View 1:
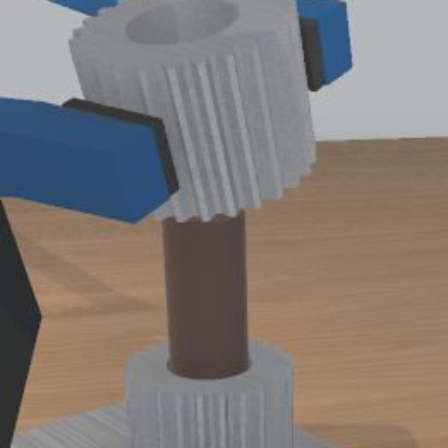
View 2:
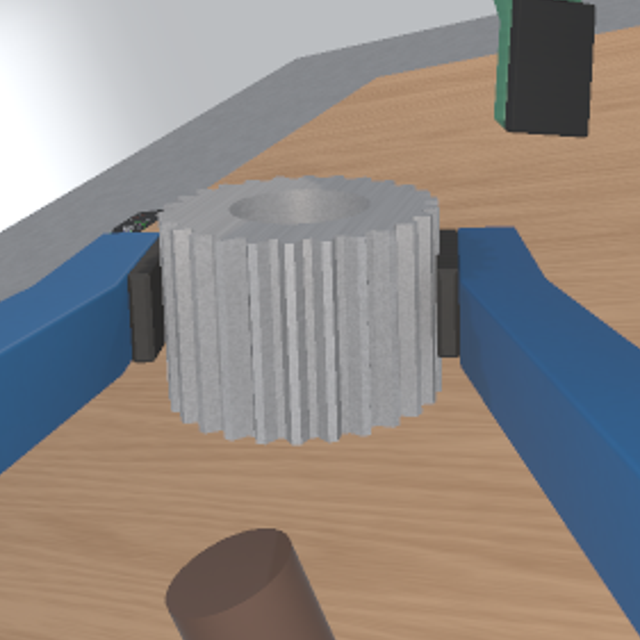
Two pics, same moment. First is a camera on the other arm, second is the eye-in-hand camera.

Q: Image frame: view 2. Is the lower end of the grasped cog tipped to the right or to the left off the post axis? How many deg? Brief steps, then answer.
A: Lower end at (307, 387)
20 mm back along its center line: (300, 207)
If it were straight, that would be at (236, 223)
The difference has a component of 64.8 px to the right
At about 9.65 px/mm, that's 64.8 / 9.65 = 6.7 mm
Its upper end leans asin(6.7 / 20) = 20° that way, so its lower end points to the left
Final answer: Left, 20°
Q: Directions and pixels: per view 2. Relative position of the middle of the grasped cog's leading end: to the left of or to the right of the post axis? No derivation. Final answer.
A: Right
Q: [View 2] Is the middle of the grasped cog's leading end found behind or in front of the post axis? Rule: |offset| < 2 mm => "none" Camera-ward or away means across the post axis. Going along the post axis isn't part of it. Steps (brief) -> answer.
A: View 2: lower end at (307, 387), post at (228, 571)
View 1: lower end at (214, 166), post at (203, 213)
Let g be the gap along the axis, d the offset away from view 2's camera, and s the offset to the right in view 2
s ≈ 14.9 mm
In view 2 it looks 13.0 mm out along the axis: 0.88 g + 0.47 d - 0.03 s = 13.0
In view 1 it looks 1.8 mm across the axis (right is positive): 0.9 d - 0.43 s = 1.8
Solving: g = 10.4 mm, d = 9.1 mm
Final answer: Behind
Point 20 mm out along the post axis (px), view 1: (198, 81)
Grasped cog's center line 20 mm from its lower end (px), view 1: (182, 22)
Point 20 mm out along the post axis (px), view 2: (148, 402)
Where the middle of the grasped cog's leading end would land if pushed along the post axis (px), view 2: (341, 467)
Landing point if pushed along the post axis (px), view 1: (216, 239)
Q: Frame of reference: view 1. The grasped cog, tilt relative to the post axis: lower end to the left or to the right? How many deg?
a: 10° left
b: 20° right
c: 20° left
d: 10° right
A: d
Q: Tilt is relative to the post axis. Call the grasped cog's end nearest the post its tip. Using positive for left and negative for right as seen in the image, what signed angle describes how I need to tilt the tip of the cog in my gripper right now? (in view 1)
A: 10°
